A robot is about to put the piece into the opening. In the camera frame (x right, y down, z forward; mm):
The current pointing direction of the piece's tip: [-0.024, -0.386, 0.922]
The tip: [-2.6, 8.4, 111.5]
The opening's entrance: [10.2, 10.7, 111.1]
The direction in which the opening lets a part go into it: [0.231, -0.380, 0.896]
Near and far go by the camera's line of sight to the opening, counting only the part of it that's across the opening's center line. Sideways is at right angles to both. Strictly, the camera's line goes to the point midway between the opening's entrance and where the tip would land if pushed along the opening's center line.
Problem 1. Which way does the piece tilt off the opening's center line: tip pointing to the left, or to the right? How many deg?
14 degrees left
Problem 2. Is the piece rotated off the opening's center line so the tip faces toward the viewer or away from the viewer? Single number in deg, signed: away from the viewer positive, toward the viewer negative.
+5
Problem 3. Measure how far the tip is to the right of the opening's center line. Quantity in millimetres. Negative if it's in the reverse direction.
-12.6
